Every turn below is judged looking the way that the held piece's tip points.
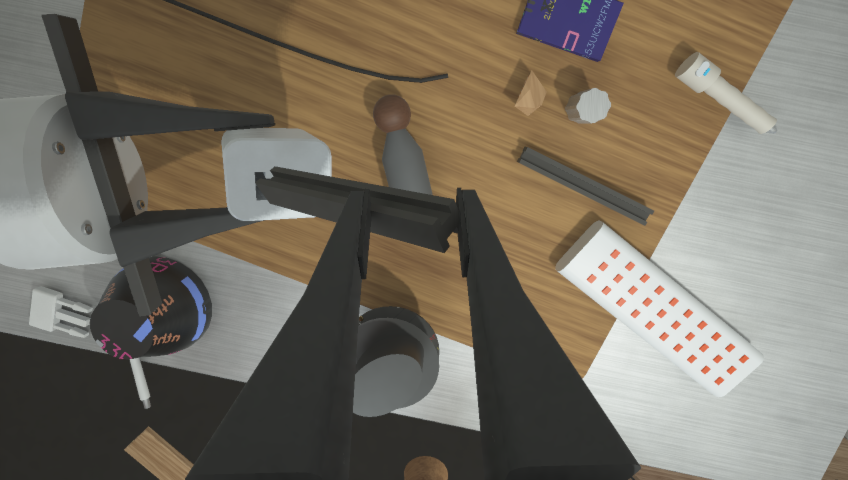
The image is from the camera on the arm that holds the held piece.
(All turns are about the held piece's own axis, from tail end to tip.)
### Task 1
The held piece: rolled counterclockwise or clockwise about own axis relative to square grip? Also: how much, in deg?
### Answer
Counterclockwise, 29°

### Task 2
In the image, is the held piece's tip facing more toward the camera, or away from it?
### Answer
Away

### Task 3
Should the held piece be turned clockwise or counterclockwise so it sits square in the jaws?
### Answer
Clockwise
